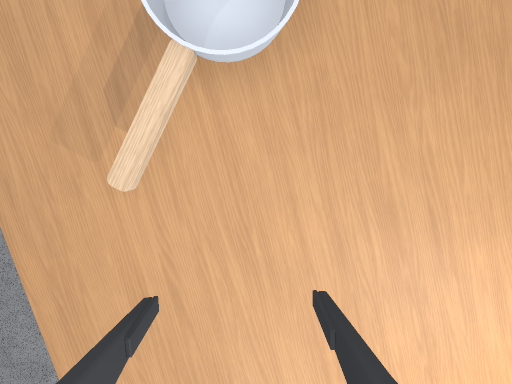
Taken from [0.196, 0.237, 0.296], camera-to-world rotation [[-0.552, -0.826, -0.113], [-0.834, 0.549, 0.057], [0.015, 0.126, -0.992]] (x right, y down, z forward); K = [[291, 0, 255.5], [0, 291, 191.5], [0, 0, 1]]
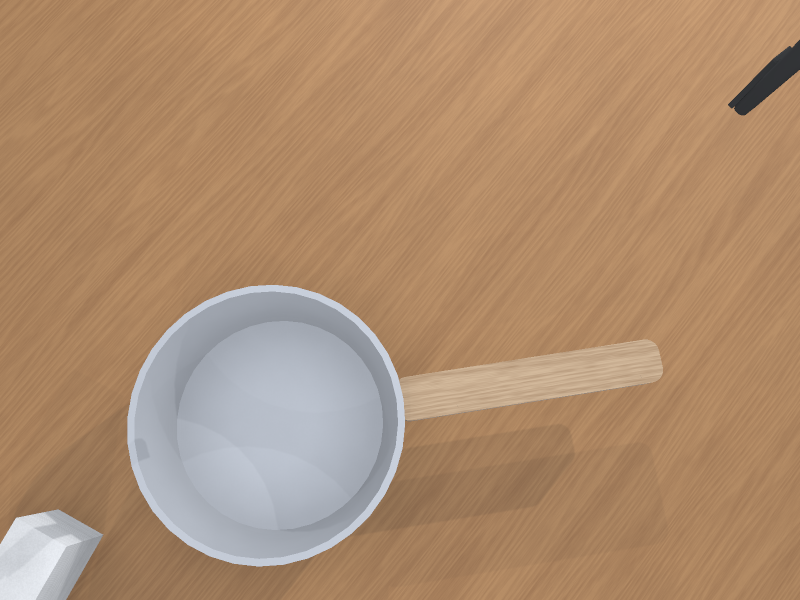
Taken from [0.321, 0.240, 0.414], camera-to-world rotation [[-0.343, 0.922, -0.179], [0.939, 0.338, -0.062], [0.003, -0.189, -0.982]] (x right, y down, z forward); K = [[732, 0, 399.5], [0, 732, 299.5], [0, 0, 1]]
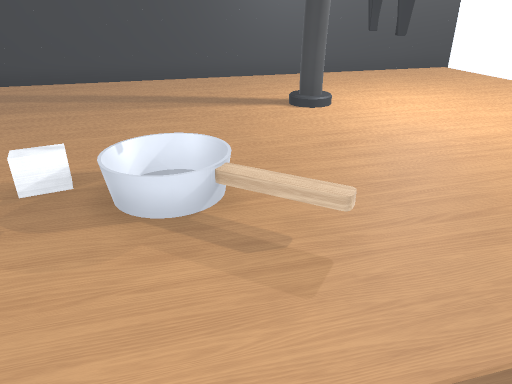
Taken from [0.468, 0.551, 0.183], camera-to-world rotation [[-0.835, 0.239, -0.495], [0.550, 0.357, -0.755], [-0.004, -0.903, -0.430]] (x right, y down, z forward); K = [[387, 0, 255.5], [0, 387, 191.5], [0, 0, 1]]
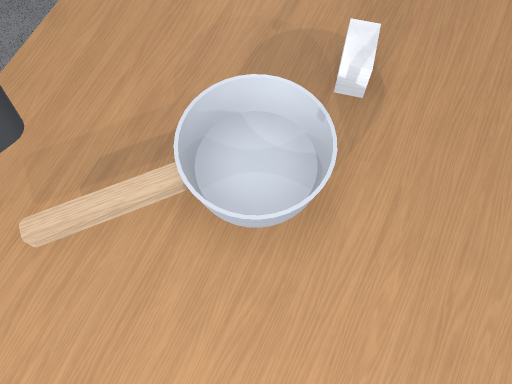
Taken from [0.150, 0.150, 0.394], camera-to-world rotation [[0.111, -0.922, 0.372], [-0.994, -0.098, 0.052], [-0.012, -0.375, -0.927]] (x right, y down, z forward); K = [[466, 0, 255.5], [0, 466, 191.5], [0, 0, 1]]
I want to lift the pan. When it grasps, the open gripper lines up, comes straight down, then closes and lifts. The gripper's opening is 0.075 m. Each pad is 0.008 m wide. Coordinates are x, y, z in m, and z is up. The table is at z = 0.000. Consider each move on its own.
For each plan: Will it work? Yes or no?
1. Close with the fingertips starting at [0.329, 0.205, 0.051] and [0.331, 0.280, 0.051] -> No
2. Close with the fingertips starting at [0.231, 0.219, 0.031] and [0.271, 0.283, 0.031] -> No
